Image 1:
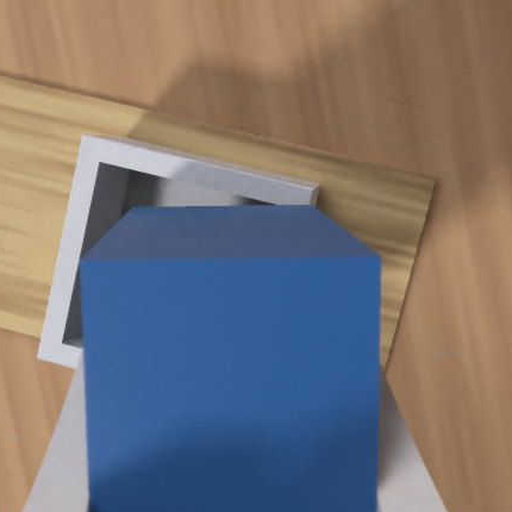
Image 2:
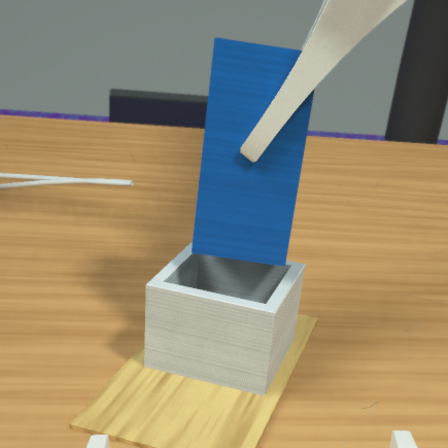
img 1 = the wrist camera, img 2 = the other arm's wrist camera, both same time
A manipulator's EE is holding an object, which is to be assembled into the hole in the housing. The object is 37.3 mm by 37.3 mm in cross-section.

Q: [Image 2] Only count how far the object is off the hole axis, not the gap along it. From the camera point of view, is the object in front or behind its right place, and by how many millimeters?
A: Behind, 12.4 mm
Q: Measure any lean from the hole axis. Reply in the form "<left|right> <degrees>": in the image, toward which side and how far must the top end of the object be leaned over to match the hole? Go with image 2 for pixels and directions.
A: left 2
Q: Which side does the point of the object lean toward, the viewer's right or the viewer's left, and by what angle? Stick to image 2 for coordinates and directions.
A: The viewer's left, 2°
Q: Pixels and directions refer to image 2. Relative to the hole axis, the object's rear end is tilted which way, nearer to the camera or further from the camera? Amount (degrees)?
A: Further, 9°
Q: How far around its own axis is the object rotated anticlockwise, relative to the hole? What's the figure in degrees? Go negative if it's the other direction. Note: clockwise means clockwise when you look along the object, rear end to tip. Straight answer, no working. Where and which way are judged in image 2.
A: 14
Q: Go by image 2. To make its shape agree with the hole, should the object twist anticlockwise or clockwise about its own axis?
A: Clockwise
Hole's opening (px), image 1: [170, 277]
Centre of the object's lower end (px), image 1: [223, 294]
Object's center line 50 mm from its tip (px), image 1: [228, 353]
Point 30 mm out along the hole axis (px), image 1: [137, 298]
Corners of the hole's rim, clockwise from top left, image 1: [99, 161], [285, 206], [240, 391], [61, 343]
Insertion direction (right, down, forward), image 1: [0.15, -0.13, 0.98]
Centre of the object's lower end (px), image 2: [240, 249]
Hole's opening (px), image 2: [230, 273]
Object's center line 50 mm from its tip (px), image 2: [257, 121]
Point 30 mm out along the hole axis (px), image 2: [237, 200]
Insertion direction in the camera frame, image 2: [-0.09, 0.83, 0.55]
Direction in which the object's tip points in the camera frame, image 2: [-0.14, 0.90, 0.42]
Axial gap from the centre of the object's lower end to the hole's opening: 5.6 mm
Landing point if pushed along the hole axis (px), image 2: [238, 262]
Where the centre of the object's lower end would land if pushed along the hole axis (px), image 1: [226, 290]
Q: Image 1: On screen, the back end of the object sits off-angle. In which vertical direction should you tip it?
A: Up
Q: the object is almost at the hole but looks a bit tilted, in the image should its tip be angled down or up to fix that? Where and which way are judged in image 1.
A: its tip should be angled down.
